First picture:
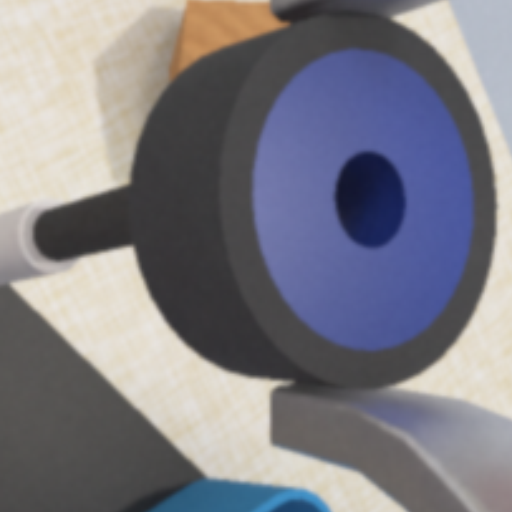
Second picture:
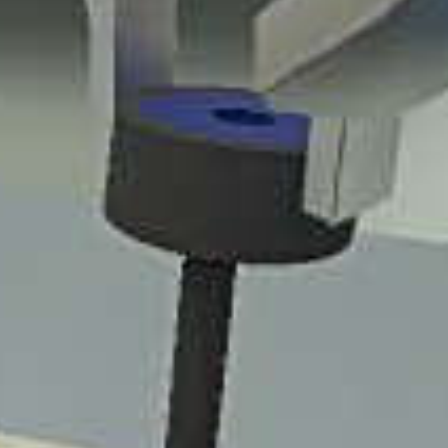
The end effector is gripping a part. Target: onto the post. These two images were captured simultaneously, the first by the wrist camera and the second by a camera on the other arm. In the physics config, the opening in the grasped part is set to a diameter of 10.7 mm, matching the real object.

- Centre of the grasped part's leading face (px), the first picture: (265, 210)
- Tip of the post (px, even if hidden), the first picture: (241, 185)
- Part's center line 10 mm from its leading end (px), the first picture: (322, 204)
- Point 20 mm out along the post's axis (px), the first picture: (352, 156)
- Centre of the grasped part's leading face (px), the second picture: (226, 225)
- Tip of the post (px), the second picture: (210, 256)
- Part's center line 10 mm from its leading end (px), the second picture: (236, 165)
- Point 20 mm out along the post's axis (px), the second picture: (222, 135)
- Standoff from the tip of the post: 6.4 mm
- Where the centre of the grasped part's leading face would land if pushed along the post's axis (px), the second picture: (222, 263)
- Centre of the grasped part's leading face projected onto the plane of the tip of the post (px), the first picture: (233, 218)
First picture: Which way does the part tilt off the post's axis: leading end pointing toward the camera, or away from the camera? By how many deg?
Away, 1°
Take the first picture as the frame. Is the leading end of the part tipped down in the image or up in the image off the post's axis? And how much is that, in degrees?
Up, 4°
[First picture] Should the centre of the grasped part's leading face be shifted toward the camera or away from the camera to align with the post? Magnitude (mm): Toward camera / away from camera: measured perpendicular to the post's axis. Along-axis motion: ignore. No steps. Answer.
Away, 2.5 mm
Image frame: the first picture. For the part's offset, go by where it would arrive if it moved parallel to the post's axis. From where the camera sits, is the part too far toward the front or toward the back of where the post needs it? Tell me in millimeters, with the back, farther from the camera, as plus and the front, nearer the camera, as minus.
-2.5 mm
